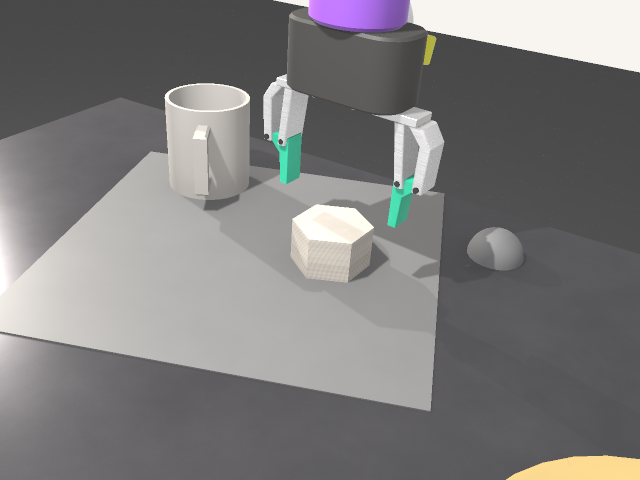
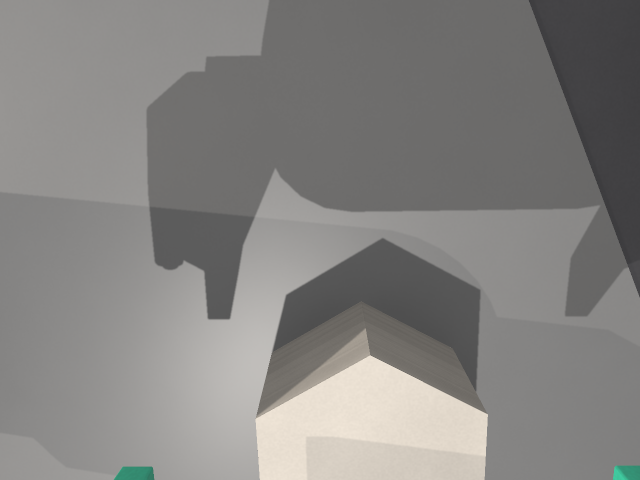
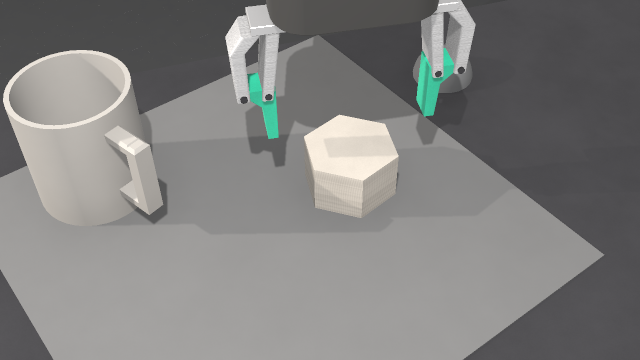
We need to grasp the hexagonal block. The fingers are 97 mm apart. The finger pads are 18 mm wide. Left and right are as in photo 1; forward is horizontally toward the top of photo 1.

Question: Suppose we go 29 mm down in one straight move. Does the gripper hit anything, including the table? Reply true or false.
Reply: false
